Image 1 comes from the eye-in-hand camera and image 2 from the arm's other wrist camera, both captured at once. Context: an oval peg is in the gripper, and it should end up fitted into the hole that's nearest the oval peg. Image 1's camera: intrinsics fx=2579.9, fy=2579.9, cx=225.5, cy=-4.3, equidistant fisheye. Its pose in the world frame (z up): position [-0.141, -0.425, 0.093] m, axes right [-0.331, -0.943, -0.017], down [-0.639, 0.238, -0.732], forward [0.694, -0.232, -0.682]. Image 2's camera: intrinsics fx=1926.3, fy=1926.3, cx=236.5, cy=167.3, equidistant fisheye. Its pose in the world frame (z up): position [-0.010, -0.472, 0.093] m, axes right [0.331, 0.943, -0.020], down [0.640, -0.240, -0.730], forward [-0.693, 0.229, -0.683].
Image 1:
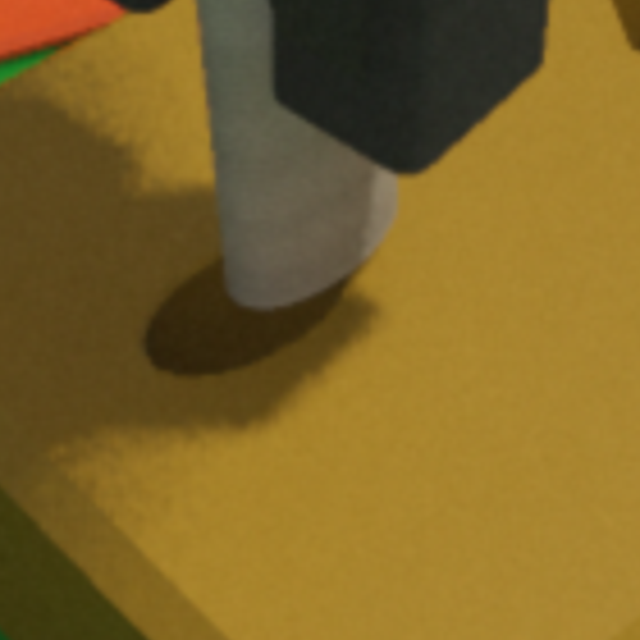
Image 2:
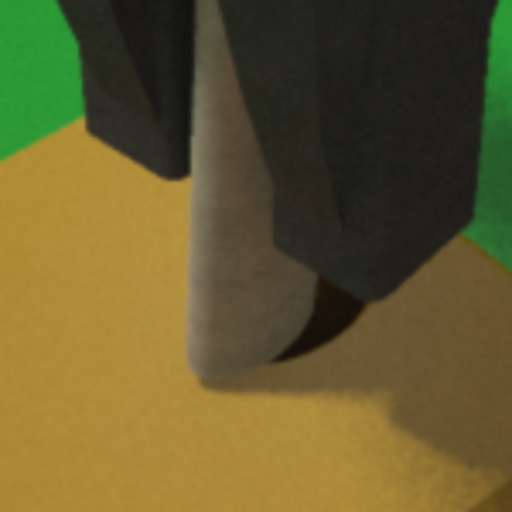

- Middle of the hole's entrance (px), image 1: [246, 300]
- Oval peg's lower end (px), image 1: [313, 237]
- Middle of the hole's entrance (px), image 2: [299, 310]
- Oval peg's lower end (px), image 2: [250, 325]
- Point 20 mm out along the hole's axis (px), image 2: [300, 29]
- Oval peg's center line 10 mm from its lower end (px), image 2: [259, 201]
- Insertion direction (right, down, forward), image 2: [0.02, 0.73, 0.68]
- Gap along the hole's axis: 1 mm
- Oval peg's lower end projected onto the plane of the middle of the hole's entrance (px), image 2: [251, 340]
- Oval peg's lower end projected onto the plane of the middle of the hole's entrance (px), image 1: [313, 258]
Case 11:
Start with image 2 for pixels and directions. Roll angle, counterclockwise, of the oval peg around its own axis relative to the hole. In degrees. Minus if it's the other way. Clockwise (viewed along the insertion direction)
9.0
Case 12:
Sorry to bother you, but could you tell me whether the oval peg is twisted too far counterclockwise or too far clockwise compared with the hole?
Counterclockwise
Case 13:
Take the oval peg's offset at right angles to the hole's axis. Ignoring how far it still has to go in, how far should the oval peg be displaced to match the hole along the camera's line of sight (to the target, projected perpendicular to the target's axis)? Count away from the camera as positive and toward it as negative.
+2 mm
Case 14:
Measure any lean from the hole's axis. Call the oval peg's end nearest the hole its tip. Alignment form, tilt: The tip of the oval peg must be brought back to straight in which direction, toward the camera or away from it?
The tip must be brought back 3.5° toward the camera.
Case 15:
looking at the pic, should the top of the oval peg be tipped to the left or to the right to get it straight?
left
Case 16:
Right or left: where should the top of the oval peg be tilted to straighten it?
left
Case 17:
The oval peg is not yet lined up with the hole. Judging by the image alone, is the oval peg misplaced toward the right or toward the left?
Toward the left
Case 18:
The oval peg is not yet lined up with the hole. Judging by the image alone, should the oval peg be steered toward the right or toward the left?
Toward the right
